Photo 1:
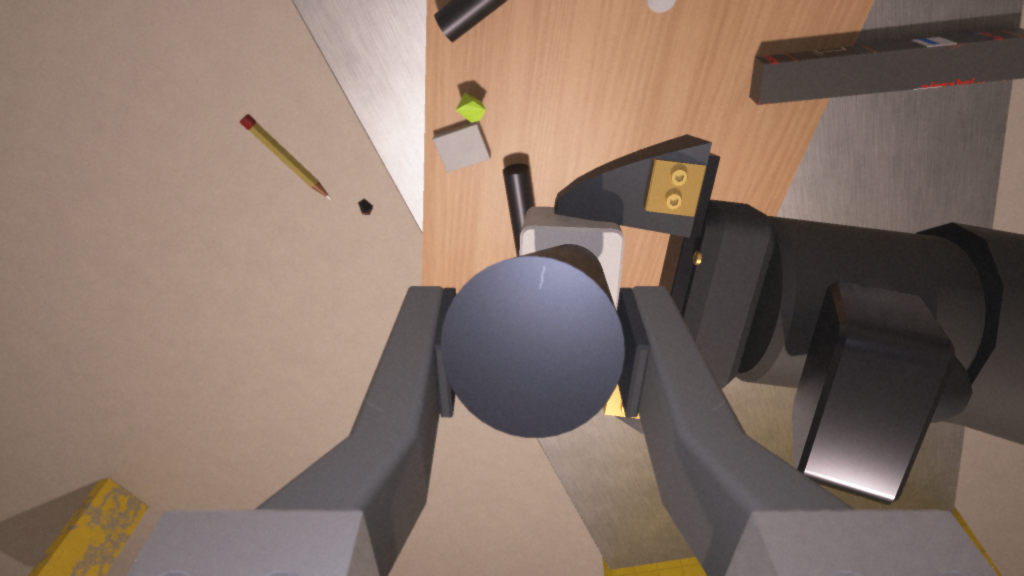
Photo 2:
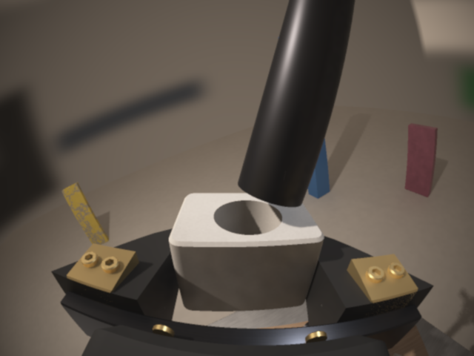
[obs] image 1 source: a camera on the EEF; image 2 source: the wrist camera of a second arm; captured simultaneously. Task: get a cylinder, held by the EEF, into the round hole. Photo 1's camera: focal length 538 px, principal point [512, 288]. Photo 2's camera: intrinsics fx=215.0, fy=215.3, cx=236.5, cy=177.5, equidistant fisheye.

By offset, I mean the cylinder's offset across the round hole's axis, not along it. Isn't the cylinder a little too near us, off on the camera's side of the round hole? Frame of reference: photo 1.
Yes
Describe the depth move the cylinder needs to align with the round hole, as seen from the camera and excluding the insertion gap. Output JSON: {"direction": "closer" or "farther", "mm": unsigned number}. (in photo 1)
{"direction": "farther", "mm": 8}
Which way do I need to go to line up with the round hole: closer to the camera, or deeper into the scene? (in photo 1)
Deeper into the scene.
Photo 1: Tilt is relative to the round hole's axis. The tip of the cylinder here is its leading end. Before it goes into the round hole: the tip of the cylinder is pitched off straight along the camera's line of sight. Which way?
Away from the lens
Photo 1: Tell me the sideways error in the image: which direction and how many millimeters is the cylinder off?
Left, 2 mm
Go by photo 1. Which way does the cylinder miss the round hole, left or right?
left
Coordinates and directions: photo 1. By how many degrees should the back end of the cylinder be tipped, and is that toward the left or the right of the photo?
2°, toward the right.
